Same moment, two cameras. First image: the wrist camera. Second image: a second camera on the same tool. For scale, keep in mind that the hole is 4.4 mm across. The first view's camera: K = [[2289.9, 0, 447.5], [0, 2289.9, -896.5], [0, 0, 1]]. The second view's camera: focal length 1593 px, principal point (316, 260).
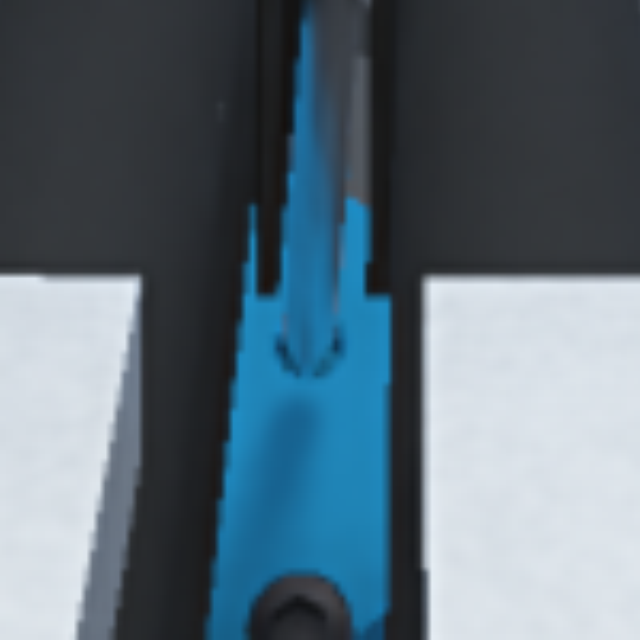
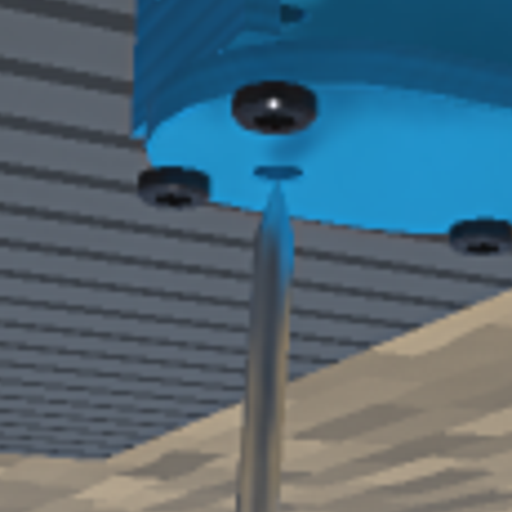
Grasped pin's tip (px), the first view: (306, 375)
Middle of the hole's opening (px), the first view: (309, 343)
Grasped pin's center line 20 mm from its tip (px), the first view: (317, 190)
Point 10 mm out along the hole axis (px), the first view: (307, 259)
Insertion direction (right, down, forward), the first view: [-0.02, 0.84, 0.55]
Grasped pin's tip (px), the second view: (278, 180)
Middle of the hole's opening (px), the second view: (278, 175)
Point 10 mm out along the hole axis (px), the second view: (276, 286)
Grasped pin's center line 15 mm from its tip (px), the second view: (267, 354)
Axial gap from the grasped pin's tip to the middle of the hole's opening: 1.6 mm
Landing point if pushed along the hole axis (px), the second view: (278, 163)
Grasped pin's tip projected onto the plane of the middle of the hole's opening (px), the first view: (306, 388)

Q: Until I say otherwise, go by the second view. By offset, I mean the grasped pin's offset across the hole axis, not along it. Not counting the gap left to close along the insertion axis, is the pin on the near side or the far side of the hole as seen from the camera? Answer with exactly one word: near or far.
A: near

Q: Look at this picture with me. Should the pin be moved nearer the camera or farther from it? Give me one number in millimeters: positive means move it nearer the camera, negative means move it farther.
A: -3.0 mm

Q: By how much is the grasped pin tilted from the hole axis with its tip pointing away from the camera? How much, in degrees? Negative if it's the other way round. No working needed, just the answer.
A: -2

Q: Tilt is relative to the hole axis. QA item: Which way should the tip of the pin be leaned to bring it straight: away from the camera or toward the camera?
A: The tip should be leaned 2° away from the camera.

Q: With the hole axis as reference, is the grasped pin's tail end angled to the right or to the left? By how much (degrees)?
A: Left, 3°

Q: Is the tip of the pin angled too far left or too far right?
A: Too far right

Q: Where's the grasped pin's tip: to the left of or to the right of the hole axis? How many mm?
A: 0.0 mm

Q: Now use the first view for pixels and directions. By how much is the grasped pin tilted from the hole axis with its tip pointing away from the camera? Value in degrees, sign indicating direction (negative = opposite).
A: -2
